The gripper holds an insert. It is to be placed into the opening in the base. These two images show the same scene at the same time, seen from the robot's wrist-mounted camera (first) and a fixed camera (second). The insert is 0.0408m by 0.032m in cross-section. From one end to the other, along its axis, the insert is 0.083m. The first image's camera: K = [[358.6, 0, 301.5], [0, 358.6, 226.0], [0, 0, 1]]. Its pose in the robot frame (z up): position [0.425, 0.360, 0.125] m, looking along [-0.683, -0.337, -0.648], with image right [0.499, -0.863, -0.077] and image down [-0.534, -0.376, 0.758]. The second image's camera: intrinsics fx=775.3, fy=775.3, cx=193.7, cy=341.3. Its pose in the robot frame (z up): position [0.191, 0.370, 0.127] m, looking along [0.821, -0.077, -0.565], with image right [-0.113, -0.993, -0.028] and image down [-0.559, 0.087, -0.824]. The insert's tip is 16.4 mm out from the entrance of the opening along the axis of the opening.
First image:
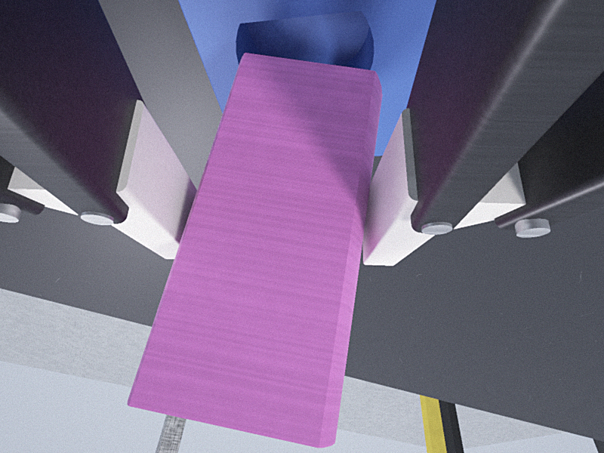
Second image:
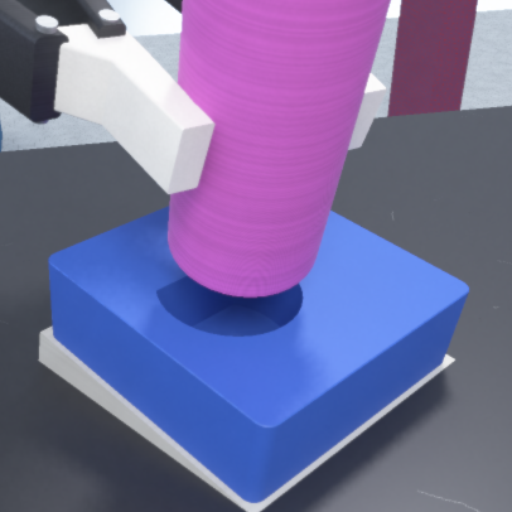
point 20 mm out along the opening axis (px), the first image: [300, 100]
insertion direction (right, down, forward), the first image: [0.06, -0.84, 0.54]
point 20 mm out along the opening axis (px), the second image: [236, 228]

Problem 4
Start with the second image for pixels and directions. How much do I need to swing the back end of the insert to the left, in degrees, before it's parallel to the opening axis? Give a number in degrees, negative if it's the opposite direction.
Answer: 2

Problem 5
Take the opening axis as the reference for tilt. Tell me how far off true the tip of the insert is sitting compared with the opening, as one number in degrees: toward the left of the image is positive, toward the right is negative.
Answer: 2°
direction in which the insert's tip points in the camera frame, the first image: [0.19, -0.91, 0.36]
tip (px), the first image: [308, 94]
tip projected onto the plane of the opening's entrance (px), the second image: [236, 287]
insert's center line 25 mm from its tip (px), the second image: [255, 167]
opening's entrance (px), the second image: [229, 289]
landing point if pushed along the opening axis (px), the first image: [311, 59]
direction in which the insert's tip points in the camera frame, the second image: [-0.07, 0.59, 0.80]
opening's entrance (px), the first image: [304, 58]

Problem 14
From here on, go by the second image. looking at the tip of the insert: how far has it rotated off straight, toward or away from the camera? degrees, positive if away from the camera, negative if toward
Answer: +13°

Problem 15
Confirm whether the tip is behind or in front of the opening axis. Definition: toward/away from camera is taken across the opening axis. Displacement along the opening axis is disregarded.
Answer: behind

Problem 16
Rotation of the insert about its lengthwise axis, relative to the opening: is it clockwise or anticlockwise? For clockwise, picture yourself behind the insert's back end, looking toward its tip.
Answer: clockwise

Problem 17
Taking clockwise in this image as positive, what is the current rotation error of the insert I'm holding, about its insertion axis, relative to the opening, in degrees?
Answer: +8°
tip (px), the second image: [242, 238]
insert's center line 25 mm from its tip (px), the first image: [291, 170]

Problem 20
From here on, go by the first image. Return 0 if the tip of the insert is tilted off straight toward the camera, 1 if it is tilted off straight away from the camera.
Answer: 0

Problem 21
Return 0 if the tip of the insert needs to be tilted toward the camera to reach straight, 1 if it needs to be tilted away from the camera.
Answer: 1
